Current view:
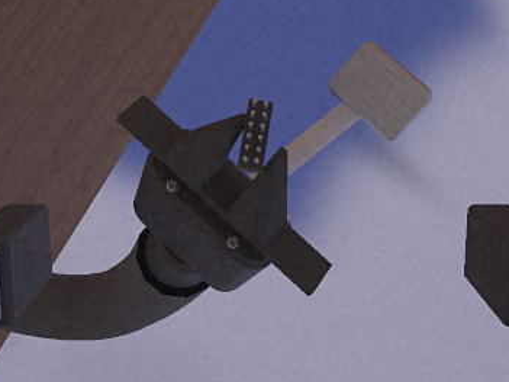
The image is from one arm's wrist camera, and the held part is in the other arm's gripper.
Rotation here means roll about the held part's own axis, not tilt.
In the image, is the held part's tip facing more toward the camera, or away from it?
Toward
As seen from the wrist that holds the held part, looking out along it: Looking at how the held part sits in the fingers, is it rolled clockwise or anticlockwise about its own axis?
Clockwise
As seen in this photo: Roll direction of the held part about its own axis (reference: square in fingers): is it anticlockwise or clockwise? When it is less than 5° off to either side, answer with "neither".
Anticlockwise
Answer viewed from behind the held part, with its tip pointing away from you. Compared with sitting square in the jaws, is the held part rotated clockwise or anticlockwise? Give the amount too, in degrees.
32° clockwise
